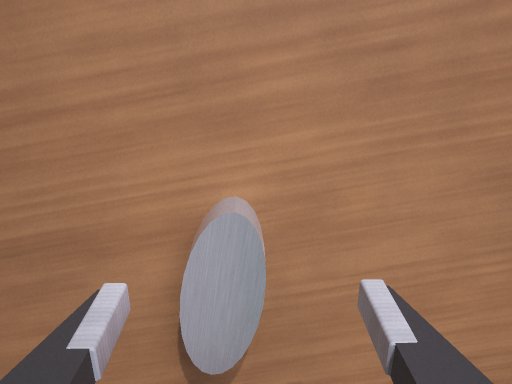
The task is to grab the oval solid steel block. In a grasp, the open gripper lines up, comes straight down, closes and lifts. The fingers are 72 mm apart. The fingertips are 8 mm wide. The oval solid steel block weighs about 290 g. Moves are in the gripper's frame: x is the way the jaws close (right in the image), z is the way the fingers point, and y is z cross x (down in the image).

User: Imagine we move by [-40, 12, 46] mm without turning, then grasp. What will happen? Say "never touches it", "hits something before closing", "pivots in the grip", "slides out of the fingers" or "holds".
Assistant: hits something before closing

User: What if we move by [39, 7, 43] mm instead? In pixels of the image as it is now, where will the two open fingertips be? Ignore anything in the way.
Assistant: [251, 246] and [419, 244]

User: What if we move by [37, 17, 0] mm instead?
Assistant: [246, 337] and [462, 334]
